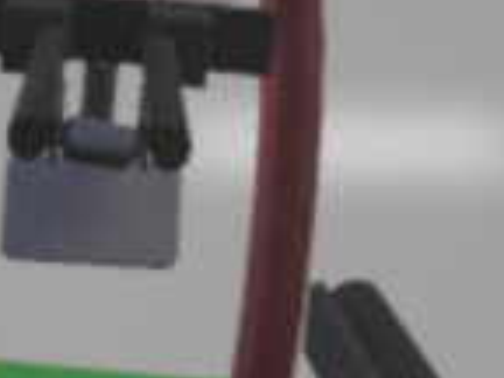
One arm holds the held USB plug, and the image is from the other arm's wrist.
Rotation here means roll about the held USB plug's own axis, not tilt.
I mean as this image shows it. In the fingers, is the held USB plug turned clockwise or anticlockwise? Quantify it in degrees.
clockwise, 6°
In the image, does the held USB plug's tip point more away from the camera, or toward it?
toward
